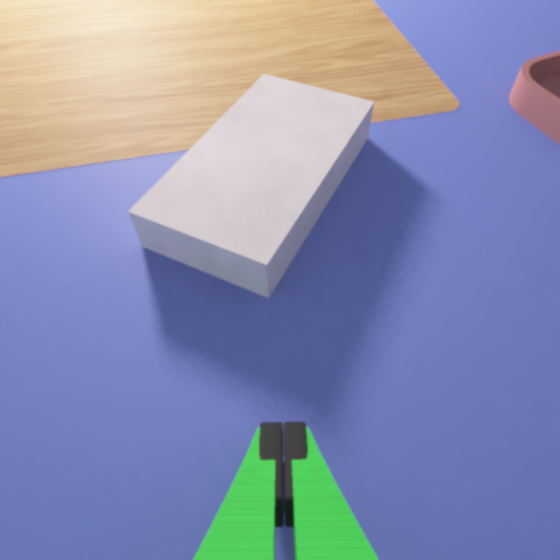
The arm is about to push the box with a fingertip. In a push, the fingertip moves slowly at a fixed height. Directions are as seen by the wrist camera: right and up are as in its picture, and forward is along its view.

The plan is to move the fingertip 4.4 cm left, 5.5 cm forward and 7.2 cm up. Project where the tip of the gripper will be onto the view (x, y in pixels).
(188, 238)

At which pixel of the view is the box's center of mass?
(265, 169)

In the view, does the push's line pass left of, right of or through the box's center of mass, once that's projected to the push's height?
Left of it

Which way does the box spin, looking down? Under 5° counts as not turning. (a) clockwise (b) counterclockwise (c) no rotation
a
